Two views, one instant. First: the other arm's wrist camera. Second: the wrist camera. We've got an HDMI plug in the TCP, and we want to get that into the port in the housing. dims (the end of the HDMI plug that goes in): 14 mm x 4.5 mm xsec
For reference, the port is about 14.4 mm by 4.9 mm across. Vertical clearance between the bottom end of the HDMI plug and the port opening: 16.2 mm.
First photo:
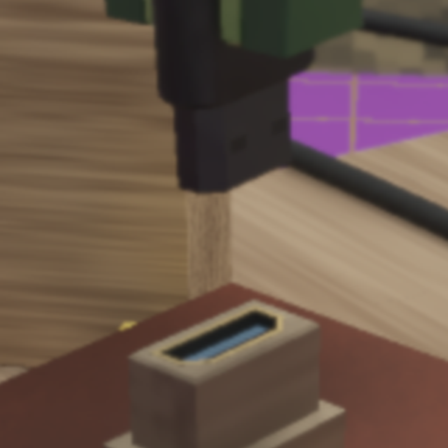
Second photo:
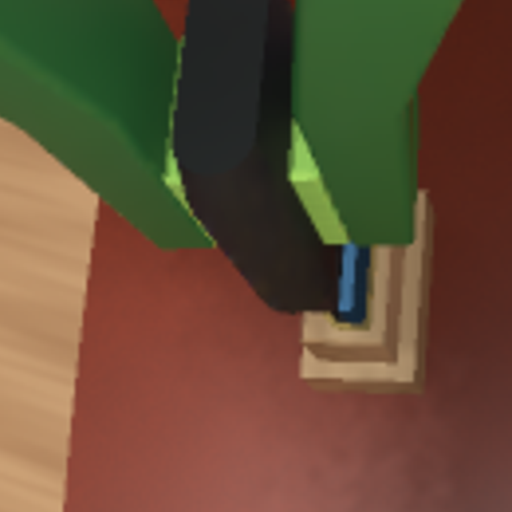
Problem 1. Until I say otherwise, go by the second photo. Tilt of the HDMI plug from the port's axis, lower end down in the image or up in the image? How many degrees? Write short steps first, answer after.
Lower end at (317, 242)
30 mm back along its center line: (244, 109)
If it were straight, that would be at (232, 119)
The difference has a component of 9.5 px up in the image
At about 12.84 px/mm, that's 9.5 / 12.84 = 0.7 mm
Its top leans asin(0.7 / 30) = 1° that way, so its lower end points down in the image
So: 1° down

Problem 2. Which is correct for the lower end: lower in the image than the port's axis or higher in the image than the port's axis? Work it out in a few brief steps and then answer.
Lower end at (317, 242), port at (347, 258)
Gap along the axis ≈ 16.2 mm
Pushed straight in, it lands at (349, 286)
Its miss has a component of 27.8 px down in the image
Scale that way ≈ 8.97 px/mm
Offset = 27.8 / 8.97 = 3.1 mm
So: lower

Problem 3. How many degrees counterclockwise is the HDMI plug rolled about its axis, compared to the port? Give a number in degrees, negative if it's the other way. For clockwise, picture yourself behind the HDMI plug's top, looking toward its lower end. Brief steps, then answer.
Across its lower end, its midline runs from (294, 242) to (341, 241)
Matched to the port, that would run from (294, 241) to (341, 242)
So it's rolled about 2° counterclockwise
So: 2

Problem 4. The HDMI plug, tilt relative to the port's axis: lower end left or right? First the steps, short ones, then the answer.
Lower end at (317, 242)
30 mm back along its center line: (244, 109)
If it were straight, that would be at (232, 119)
The difference has a component of 11.4 px right
At about 13.32 px/mm, that's 11.4 / 13.32 = 0.9 mm
Its top leans asin(0.9 / 30) = 2° that way, so its lower end points left
So: left
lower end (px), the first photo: (242, 173)
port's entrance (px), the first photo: (225, 337)
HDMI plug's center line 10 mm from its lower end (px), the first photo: (238, 71)
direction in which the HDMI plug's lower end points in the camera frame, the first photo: [0.01, 0.83, 0.56]
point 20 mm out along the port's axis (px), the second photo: (308, 197)
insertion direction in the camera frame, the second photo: [0.03, 0.20, 0.98]
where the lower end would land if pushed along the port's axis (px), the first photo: (243, 327)
